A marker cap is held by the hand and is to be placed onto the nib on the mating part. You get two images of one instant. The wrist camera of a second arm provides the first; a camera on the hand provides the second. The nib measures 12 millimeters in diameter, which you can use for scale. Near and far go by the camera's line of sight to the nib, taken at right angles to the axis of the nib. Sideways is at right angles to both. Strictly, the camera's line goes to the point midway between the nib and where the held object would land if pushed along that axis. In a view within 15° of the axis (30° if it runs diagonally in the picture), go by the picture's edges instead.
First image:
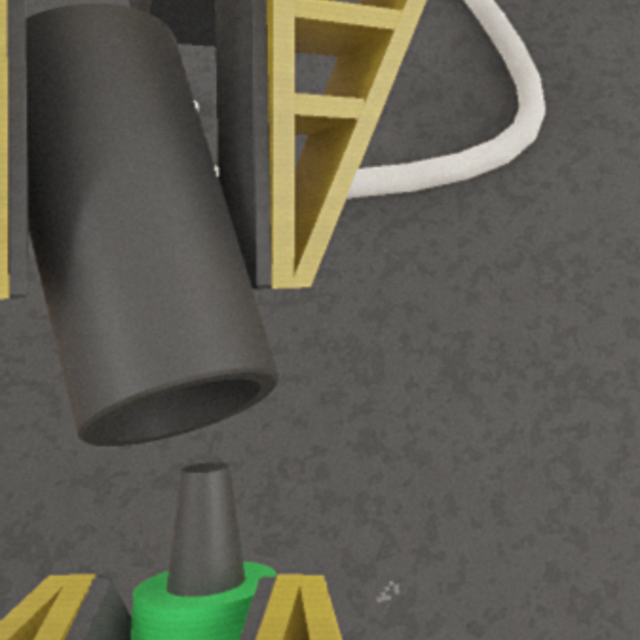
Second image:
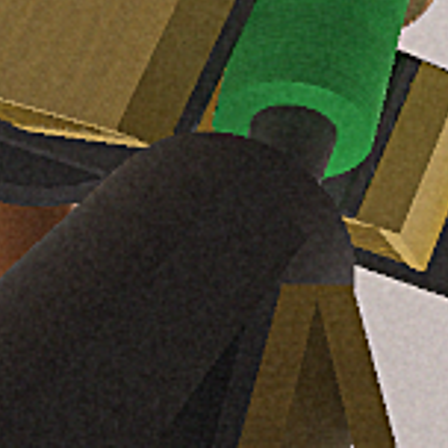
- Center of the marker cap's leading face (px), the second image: (224, 256)
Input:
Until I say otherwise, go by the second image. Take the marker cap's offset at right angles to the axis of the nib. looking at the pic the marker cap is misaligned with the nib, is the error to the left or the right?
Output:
to the left
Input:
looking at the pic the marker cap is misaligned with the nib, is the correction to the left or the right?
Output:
to the right
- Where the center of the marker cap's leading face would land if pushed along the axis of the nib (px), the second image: (240, 200)
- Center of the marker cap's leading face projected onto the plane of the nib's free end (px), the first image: (184, 455)
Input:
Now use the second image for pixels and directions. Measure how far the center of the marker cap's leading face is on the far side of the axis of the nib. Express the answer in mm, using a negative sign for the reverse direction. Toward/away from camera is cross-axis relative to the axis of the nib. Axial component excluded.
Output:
-5
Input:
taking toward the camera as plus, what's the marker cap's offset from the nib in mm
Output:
+5 mm
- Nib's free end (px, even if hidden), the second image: (263, 253)
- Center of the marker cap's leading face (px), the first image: (183, 410)
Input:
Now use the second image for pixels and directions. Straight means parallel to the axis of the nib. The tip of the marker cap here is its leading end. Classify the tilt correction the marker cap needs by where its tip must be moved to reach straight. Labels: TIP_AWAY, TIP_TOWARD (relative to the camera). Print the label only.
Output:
TIP_TOWARD
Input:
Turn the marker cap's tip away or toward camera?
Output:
toward
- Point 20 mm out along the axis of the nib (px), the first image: (204, 220)
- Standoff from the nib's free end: 4 mm
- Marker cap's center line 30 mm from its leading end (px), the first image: (102, 113)
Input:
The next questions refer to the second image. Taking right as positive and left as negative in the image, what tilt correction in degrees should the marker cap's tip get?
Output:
-16°
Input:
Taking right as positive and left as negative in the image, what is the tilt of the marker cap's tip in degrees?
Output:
16°
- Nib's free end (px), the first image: (205, 467)
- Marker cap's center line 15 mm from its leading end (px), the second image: (92, 415)
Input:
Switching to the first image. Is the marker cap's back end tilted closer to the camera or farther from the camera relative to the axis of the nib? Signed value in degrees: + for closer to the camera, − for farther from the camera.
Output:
-25
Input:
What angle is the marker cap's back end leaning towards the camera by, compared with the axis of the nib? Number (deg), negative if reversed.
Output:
-25
